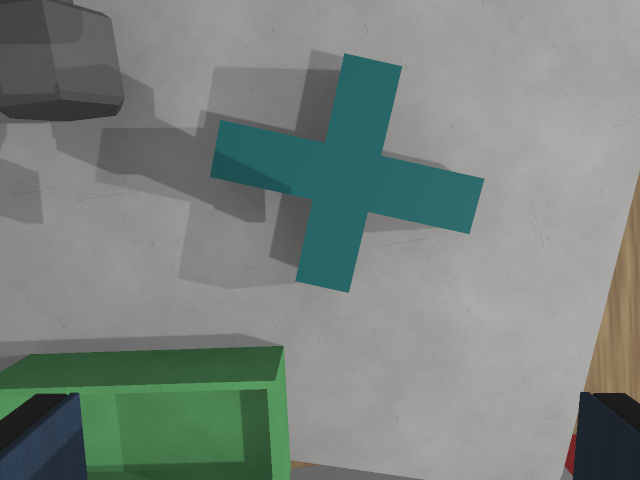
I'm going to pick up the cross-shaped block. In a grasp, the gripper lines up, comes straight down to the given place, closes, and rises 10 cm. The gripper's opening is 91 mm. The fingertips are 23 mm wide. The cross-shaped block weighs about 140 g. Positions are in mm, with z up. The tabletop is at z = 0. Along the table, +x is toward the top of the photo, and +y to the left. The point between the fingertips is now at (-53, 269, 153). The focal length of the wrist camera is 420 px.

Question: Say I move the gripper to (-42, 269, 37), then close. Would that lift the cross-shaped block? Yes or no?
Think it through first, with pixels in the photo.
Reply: Open fingertips: (226, 265) and (425, 263)
Their height above the table: 37 mm
Way in: clear.
Between the pads: nothing. They close 8 mm short of it.
Answer: No

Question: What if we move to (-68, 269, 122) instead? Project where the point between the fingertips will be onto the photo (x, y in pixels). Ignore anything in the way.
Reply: (327, 424)

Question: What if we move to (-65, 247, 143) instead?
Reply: (431, 473)
